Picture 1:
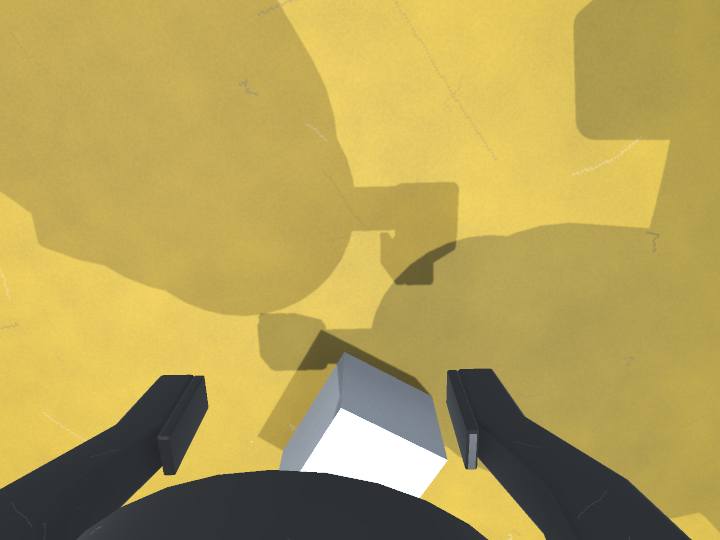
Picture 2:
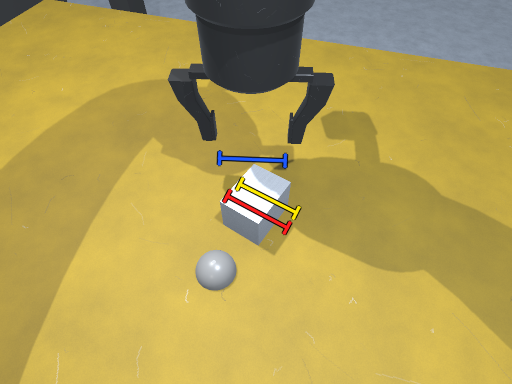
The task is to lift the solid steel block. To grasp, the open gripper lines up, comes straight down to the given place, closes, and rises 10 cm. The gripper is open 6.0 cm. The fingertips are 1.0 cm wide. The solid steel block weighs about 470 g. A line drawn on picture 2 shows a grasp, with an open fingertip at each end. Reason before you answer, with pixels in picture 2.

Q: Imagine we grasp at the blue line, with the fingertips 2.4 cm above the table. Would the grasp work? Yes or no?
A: Open fingertips: (219, 158) and (285, 160)
Way in: clear.
Between the pads: nothing. They close 1.1 cm to the side of it.
Answer: No
